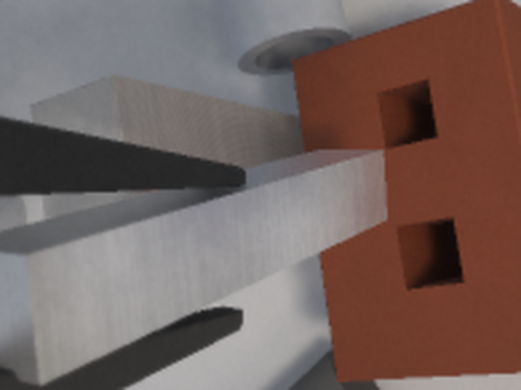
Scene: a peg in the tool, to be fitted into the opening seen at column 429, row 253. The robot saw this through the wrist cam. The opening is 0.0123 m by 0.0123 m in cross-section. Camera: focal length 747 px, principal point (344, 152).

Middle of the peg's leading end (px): (354, 183)
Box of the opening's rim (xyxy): [396, 216, 464, 289]
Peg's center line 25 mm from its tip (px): (267, 214)
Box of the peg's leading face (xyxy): [322, 149, 387, 219]
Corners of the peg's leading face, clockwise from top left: (322, 149), (383, 149), (387, 219), (326, 216)
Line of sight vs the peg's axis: 31 degrees
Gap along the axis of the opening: 21.9 mm
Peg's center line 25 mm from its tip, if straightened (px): (261, 182)
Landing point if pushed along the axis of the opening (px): (413, 184)
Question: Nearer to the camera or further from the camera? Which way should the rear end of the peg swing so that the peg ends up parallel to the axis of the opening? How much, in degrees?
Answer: 1 degree further
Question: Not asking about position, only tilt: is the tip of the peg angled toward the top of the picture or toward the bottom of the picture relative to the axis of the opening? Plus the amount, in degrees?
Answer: 10 degrees up
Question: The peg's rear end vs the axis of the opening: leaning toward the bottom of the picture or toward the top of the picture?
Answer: Down
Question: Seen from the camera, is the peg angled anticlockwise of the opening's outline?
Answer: No
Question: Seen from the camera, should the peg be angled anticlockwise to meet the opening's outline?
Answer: Yes
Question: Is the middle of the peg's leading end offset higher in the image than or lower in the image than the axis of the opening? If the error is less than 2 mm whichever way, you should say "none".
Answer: Higher
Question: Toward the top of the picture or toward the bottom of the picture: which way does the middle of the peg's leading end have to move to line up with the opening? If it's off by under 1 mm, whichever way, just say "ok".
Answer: Down
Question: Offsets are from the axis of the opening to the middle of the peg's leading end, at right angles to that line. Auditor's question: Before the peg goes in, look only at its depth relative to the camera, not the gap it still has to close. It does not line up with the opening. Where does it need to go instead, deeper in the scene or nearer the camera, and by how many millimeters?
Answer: Nearer the camera, 2.1 mm
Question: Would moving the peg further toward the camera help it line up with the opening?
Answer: Yes
